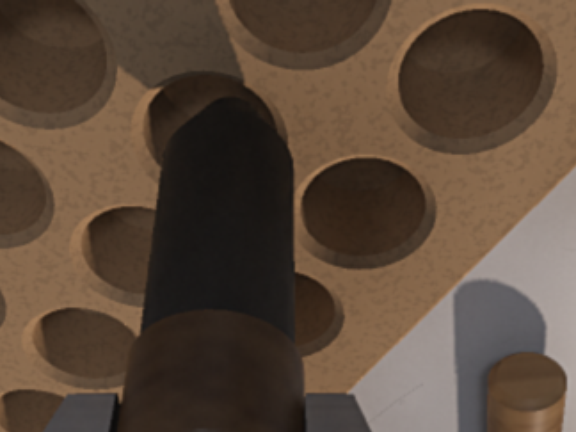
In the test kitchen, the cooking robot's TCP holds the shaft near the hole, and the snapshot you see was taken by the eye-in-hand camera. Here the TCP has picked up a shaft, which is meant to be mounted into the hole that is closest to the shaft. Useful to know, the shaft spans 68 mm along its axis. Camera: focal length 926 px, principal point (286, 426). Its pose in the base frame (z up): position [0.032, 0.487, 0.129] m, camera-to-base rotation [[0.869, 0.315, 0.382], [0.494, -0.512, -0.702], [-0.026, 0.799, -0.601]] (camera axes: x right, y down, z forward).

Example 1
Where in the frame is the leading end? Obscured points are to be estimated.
(230, 121)
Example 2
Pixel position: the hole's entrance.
(209, 142)
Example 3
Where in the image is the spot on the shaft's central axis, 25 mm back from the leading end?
(224, 229)
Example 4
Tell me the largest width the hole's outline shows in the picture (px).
136
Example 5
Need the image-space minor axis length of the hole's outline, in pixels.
113
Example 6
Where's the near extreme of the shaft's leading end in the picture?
(233, 96)
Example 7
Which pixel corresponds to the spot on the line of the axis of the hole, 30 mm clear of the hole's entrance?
(193, 274)
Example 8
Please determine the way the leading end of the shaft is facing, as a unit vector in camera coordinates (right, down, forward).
[0.00, -0.80, 0.60]
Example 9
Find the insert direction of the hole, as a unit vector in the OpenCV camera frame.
[0.03, -0.80, 0.60]
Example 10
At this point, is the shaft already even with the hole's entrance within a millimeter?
yes
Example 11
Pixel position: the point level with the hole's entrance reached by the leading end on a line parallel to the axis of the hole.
(230, 120)
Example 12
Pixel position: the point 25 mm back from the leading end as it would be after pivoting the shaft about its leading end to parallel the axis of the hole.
(219, 229)
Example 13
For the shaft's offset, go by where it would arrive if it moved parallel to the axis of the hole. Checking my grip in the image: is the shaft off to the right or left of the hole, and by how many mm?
Right, 3 mm
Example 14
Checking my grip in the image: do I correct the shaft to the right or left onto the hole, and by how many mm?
Left, 3 mm
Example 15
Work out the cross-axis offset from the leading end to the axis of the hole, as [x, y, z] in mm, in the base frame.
[-1.1, -5.3, 0.0]
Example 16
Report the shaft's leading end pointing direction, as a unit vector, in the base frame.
[-0.02, -0.01, -1.00]
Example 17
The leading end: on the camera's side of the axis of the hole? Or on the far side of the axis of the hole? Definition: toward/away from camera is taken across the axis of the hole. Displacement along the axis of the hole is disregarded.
camera's side
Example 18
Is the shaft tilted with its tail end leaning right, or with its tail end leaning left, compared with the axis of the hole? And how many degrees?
1° right
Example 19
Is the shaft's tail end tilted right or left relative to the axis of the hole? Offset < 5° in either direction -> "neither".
neither
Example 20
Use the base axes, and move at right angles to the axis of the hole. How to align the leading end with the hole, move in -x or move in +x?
-x
